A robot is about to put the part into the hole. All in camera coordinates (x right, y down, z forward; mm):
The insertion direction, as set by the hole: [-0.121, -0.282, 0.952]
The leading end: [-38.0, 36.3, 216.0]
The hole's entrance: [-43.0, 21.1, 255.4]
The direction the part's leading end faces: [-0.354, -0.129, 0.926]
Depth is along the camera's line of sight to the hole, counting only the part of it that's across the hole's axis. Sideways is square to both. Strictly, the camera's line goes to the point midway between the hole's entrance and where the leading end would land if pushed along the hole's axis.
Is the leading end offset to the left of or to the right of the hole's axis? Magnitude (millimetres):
0 mm
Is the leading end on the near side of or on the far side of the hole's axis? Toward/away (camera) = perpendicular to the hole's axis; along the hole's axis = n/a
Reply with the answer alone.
Far side
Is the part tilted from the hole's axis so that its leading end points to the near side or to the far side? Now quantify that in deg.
Far side, 10.2°
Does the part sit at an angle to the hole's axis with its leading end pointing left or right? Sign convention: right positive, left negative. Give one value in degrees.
-12.5
